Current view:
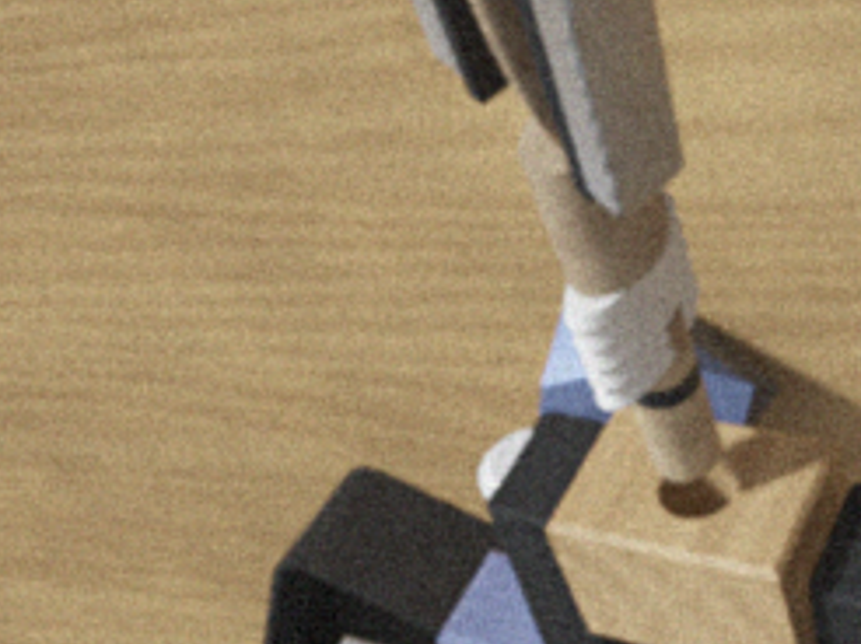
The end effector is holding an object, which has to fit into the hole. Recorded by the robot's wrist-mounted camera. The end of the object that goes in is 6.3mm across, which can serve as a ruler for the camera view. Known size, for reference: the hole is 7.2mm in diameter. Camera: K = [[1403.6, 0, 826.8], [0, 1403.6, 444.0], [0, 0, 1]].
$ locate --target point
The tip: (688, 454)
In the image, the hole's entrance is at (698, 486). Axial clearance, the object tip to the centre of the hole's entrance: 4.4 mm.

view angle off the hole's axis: 41.8°
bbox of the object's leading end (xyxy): [653, 426, 724, 482]
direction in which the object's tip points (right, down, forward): [0.13, 0.62, 0.77]
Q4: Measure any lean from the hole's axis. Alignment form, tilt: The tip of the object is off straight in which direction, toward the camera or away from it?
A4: The tip is off straight by 2.4° away from the camera.
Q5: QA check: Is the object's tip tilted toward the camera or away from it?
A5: The tip is tilted 2.4° away from the camera.
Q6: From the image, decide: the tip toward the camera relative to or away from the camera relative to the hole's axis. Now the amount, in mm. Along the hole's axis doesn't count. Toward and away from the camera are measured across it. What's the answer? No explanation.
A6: 0.0 mm
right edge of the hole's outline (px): (736, 474)
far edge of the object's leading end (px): (680, 428)
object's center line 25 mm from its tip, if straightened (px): (621, 233)
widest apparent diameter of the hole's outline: 80 px
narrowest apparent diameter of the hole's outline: 59 px
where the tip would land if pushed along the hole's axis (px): (698, 486)
